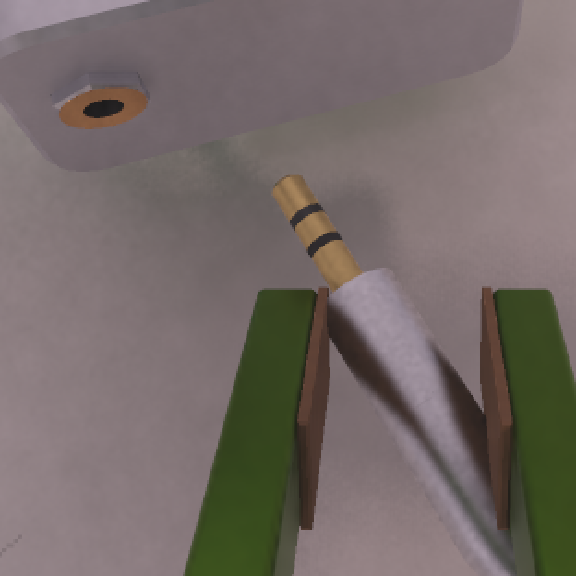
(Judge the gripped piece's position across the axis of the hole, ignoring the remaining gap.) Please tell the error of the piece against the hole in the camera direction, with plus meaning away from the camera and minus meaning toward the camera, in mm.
+1.5 mm
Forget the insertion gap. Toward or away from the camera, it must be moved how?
Toward the camera
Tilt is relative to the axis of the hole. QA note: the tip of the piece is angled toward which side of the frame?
Left
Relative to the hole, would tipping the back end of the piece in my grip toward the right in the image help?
No
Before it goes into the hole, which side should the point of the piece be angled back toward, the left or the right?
It should be angled back toward the right.
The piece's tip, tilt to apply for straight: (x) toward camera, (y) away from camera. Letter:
x
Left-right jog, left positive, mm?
15.8 mm
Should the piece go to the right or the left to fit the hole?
It should go to the left.
